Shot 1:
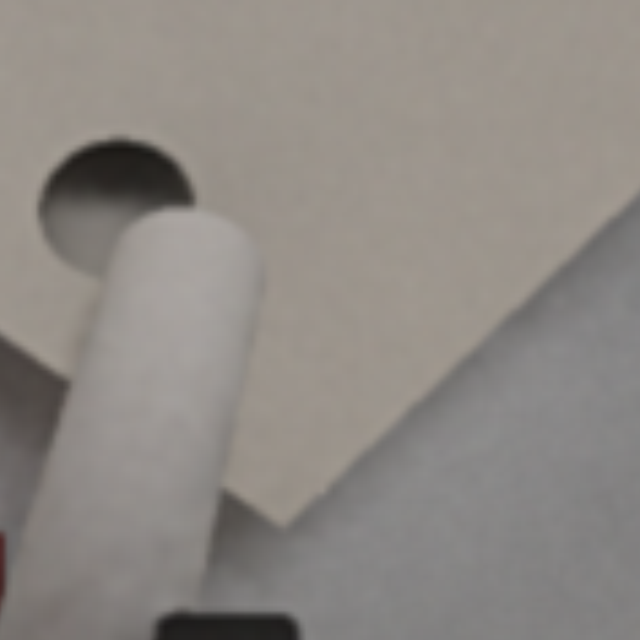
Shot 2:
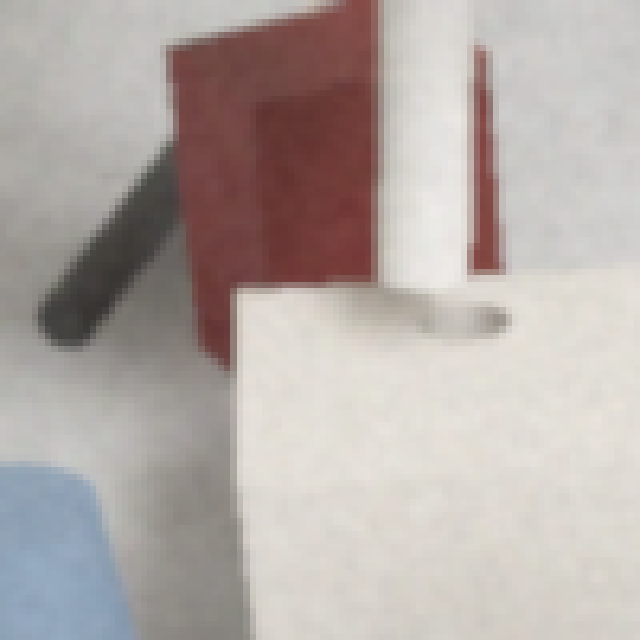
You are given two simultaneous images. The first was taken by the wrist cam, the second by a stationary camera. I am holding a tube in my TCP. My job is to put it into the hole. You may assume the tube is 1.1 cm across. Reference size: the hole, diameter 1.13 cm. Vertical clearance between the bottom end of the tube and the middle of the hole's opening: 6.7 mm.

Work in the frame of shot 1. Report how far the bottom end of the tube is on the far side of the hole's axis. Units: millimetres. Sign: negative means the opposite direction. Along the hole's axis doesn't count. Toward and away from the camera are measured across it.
2.1
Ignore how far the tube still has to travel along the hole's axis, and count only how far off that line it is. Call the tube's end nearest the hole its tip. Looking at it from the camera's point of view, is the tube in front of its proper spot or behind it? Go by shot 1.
behind
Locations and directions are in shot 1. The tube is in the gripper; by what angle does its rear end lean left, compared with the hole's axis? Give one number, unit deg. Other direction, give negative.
12
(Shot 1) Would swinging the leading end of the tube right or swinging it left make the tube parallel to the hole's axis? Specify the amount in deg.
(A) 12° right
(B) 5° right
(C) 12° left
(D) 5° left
C
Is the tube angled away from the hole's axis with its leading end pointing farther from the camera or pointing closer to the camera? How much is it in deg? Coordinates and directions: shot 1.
4° closer
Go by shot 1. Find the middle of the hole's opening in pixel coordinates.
[117, 210]
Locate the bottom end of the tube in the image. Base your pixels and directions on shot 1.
[187, 275]
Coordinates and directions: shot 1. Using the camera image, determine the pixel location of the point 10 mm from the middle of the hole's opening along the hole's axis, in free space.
[121, 278]
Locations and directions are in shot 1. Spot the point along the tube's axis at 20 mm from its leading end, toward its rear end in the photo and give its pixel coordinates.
[140, 450]
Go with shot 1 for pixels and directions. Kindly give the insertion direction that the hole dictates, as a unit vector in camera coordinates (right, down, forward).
[0.02, -0.58, 0.81]
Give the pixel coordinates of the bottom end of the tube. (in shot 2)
[423, 279]
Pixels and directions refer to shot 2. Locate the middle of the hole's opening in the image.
[465, 322]
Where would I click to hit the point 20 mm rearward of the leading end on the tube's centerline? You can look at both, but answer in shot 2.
[425, 113]
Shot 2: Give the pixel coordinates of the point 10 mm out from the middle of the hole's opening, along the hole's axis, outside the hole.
[459, 246]
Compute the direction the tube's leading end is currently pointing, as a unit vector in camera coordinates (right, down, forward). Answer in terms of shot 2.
[-0.05, 0.89, 0.45]
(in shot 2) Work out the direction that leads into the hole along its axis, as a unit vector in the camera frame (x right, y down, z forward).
[0.03, 0.79, 0.62]
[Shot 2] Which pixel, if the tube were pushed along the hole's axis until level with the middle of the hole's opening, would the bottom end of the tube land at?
[427, 330]
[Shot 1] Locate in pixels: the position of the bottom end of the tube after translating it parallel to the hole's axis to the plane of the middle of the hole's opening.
[182, 230]
